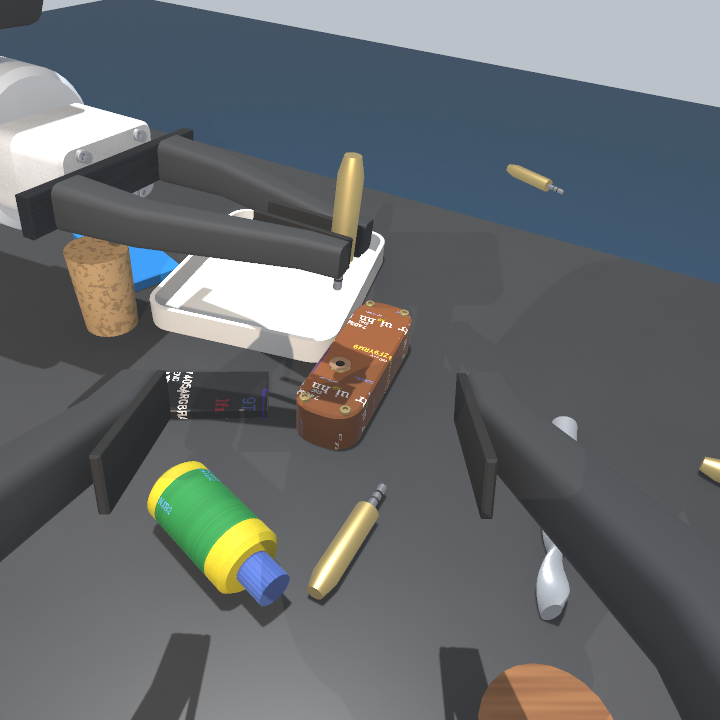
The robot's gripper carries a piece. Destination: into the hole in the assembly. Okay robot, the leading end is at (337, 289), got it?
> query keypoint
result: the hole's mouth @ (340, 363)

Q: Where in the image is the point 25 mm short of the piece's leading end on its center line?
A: (344, 231)
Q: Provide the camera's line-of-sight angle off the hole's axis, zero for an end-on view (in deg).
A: 51
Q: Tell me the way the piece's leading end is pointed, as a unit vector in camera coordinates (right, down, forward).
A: [-0.12, 0.79, 0.59]
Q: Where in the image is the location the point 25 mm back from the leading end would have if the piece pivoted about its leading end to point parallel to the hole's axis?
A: (339, 232)
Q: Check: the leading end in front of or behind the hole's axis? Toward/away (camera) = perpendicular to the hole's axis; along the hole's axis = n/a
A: in front
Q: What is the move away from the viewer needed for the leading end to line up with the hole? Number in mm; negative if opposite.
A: +6.5
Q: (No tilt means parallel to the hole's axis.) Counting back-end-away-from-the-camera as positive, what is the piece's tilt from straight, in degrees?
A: 2 degrees
